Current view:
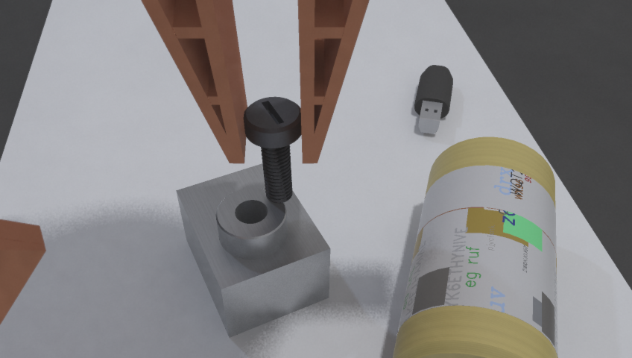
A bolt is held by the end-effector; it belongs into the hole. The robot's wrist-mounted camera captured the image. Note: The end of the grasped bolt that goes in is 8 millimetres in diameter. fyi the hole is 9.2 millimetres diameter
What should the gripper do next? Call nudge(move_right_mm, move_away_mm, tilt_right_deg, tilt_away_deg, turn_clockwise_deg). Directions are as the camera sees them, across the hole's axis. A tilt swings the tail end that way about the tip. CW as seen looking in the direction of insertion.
nudge(-8.3, -5.8, 1, -1, 0)
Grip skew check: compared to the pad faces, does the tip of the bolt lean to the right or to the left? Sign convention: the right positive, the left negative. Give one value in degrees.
+1
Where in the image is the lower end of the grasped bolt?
[279, 194]
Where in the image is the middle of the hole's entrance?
[251, 211]
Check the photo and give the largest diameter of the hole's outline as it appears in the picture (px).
33
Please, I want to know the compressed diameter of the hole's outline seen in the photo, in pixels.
24
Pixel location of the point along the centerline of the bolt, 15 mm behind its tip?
[276, 154]
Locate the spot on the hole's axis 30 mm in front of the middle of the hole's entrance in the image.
[243, 127]
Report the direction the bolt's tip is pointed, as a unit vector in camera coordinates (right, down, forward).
[0.02, 0.73, 0.68]
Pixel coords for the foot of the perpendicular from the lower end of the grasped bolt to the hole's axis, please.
[251, 211]
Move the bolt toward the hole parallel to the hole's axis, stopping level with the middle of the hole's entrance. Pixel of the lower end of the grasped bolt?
[279, 194]
